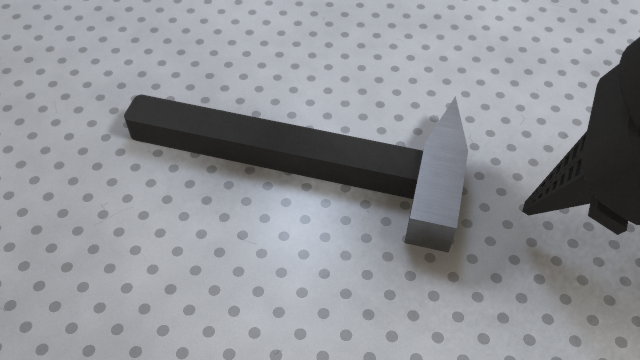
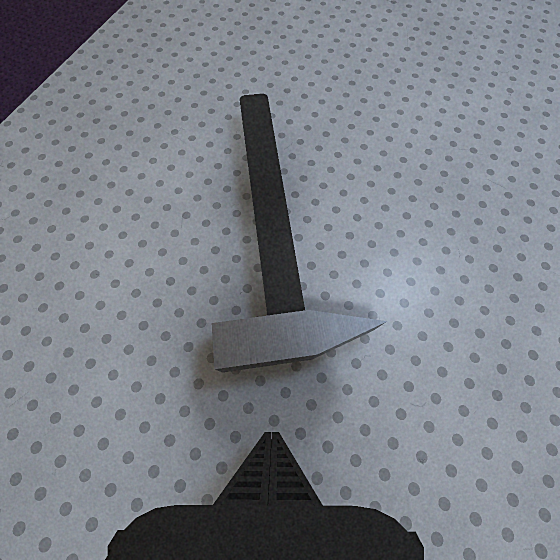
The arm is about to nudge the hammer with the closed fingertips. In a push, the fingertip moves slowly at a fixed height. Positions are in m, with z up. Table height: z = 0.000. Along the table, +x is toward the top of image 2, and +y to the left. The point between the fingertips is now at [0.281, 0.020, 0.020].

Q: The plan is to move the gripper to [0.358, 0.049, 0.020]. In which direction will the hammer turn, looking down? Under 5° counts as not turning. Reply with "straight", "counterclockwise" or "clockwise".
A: clockwise

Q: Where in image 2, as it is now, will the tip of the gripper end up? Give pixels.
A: [225, 288]

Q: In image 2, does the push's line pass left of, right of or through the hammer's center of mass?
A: Left of it
